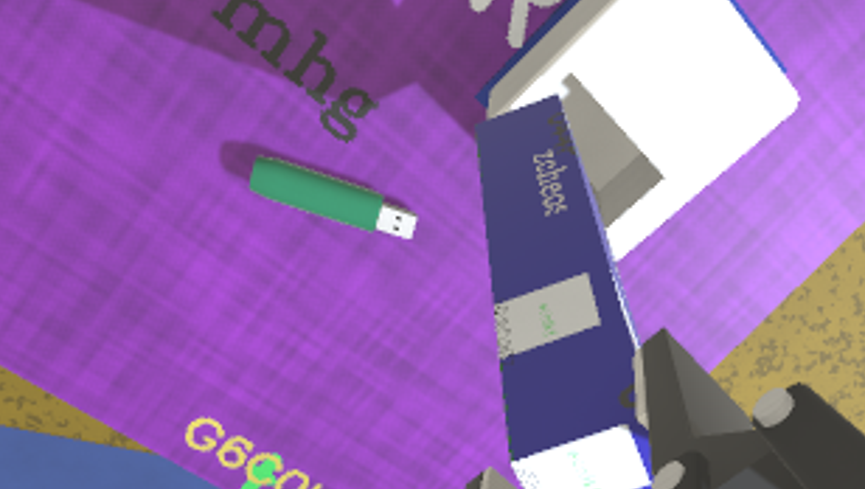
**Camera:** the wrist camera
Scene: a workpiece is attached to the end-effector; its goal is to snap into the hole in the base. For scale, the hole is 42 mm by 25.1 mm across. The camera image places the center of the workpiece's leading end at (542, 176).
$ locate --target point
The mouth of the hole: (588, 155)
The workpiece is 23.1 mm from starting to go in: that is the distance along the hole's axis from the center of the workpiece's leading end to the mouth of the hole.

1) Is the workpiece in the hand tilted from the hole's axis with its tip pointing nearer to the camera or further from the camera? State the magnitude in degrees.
5° nearer

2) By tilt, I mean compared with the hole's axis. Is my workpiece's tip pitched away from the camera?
No.

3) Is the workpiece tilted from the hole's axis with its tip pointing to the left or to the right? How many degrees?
5° left

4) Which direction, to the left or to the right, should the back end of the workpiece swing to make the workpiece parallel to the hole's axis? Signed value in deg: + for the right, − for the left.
-5

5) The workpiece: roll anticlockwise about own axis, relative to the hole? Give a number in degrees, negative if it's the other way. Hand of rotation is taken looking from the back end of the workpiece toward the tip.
-24

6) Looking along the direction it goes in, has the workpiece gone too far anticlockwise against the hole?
No

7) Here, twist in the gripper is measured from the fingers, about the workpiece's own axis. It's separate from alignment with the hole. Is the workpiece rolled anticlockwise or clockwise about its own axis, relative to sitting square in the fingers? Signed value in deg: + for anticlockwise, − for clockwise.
-24

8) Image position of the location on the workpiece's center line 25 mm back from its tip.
(552, 219)

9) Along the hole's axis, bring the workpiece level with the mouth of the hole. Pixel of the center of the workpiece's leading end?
(541, 149)
